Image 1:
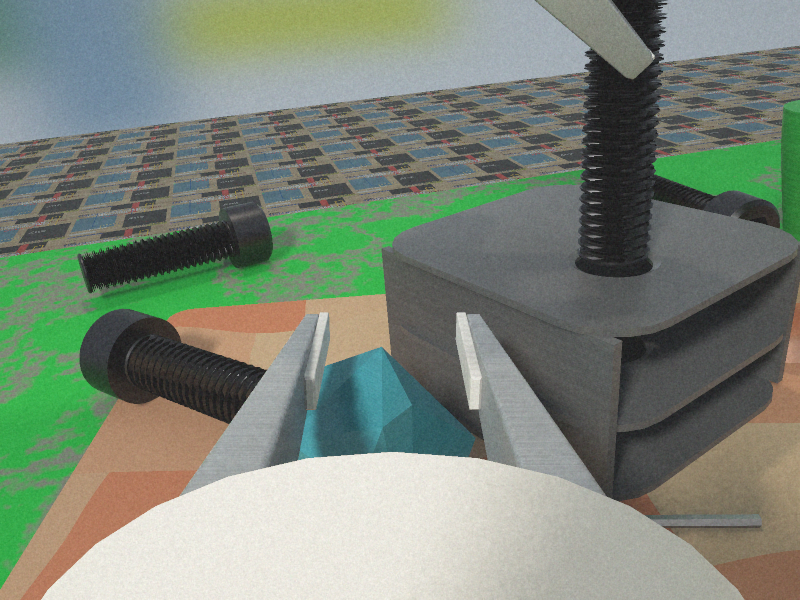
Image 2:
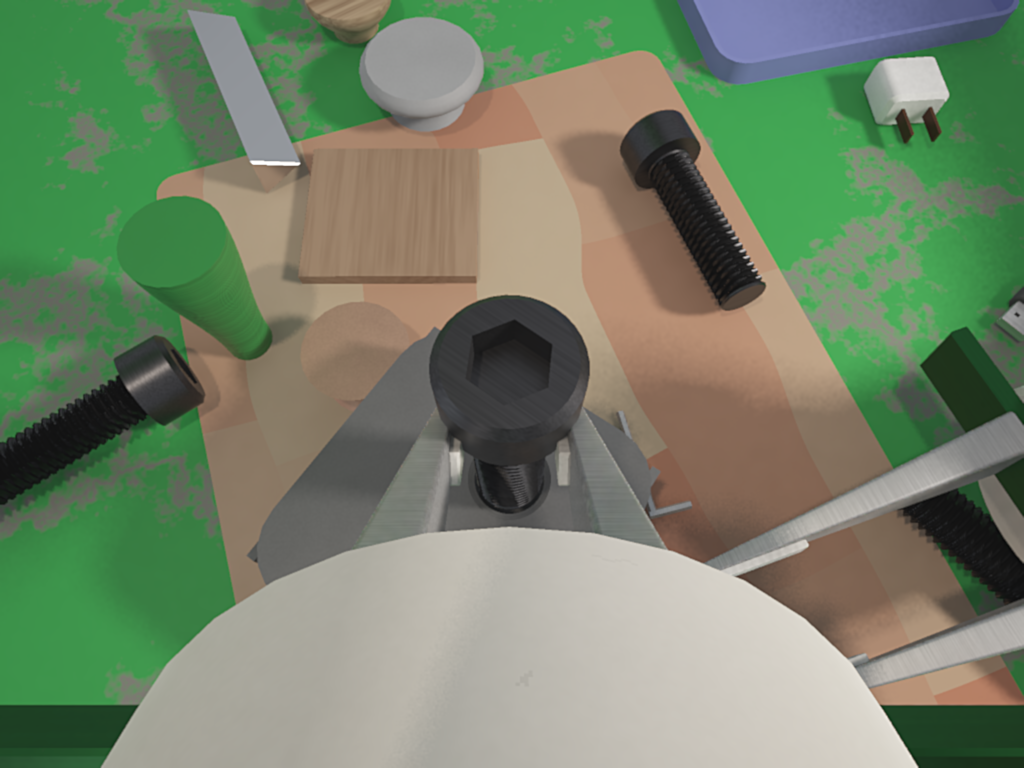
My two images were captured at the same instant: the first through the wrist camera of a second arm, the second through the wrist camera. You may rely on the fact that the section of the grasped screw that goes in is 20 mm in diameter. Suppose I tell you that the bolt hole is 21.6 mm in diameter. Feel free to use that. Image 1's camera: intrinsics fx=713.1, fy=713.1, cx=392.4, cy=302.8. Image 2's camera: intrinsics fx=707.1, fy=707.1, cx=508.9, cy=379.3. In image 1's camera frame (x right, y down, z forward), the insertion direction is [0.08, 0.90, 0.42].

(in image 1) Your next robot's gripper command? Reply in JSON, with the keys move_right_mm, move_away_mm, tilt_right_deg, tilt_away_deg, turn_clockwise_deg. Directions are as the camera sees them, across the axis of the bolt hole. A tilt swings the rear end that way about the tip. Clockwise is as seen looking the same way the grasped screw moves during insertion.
{"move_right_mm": 0.3, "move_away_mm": 0.0, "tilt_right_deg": 0, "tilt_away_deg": 0, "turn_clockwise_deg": 0}
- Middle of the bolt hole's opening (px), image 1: (613, 259)
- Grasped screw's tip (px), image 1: (612, 255)
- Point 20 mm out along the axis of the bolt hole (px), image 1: (617, 192)
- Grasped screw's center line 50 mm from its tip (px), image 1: (622, 74)
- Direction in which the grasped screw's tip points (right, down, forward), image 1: [0.08, 0.90, 0.42]
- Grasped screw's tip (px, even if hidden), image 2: (509, 478)
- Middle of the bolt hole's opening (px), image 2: (509, 478)
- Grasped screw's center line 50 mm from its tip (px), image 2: (509, 426)
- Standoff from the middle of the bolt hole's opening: 1 mm
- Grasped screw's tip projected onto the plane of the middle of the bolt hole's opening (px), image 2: (509, 479)
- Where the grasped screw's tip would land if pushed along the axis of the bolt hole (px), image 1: (612, 259)
